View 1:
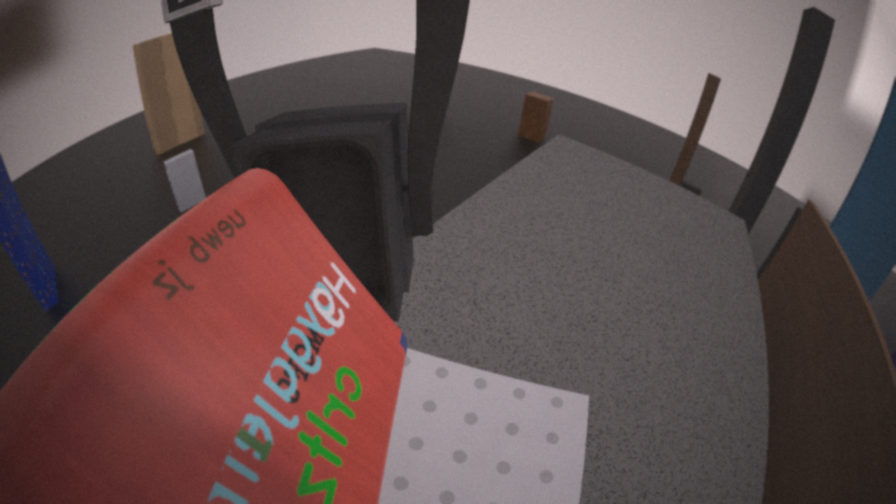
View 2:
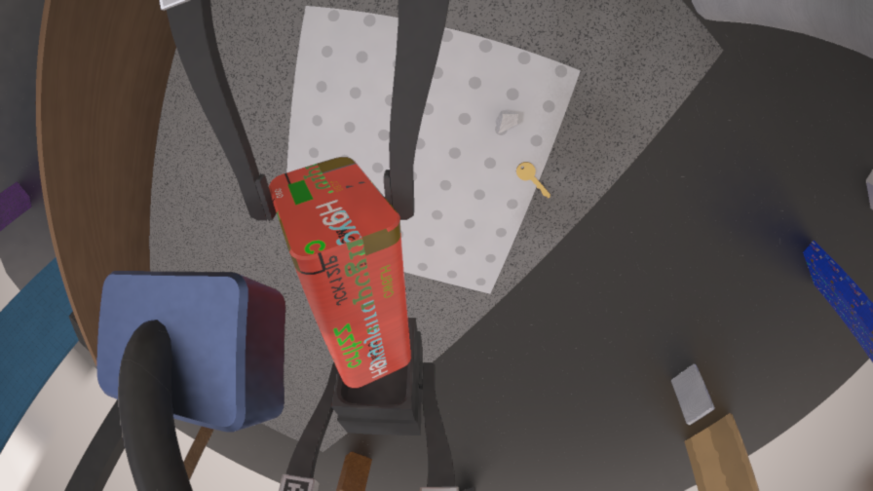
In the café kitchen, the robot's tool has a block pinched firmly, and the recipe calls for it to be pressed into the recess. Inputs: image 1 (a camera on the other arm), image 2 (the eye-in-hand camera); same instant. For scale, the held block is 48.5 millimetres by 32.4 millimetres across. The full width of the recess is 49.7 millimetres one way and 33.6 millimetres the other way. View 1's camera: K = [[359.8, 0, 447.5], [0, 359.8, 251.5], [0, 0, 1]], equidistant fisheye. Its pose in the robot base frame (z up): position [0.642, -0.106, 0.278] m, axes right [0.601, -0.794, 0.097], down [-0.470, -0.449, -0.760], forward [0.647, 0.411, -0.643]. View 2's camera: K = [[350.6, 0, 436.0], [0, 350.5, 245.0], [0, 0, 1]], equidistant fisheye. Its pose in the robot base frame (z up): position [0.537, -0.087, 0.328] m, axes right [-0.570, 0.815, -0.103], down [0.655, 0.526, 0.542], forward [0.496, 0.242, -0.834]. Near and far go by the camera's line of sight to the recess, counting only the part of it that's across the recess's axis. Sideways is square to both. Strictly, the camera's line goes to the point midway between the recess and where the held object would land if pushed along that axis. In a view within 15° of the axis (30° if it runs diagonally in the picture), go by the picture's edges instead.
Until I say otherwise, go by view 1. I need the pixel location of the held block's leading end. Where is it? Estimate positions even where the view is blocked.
(290, 294)
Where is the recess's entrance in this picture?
(316, 240)
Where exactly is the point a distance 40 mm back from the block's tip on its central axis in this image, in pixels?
(193, 466)
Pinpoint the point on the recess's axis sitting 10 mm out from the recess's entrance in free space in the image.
(304, 261)
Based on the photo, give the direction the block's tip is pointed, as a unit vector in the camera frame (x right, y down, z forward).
[0.05, -0.51, 0.86]
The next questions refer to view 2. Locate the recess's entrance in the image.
(375, 359)
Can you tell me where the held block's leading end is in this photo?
(360, 336)
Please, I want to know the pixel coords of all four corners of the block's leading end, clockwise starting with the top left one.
(315, 312), (370, 290), (413, 361), (349, 390)
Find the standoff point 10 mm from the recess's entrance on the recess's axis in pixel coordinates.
(372, 350)
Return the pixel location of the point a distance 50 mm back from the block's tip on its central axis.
(340, 260)
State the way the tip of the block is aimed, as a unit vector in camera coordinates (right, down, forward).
[-0.01, 0.74, 0.68]
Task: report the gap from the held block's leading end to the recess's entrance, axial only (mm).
25 mm
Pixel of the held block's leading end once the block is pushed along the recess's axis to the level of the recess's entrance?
(370, 362)
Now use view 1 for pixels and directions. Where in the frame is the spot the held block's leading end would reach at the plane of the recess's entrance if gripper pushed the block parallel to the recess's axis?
(324, 234)
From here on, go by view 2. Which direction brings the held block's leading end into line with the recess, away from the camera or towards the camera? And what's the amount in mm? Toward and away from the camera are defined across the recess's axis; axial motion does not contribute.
Away, 1 mm
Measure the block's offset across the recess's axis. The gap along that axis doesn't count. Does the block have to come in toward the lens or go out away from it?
out
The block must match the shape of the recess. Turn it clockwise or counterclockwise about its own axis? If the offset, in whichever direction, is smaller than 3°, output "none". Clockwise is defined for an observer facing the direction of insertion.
Clockwise
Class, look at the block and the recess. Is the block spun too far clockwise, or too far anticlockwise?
anticlockwise
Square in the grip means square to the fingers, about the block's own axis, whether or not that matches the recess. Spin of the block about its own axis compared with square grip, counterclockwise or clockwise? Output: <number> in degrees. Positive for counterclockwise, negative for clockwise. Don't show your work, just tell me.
+31
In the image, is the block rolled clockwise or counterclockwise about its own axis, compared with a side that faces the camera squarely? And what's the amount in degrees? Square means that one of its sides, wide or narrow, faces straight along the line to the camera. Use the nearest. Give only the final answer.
Counterclockwise, 10°
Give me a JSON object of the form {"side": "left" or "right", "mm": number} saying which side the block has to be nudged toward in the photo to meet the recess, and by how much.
{"side": "right", "mm": 3}
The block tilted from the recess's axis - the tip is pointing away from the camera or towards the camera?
Away
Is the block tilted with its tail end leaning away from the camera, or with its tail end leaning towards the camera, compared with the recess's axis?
Towards
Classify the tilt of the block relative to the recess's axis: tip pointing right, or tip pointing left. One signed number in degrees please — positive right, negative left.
-2
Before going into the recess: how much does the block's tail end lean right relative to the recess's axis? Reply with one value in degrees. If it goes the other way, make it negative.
+2
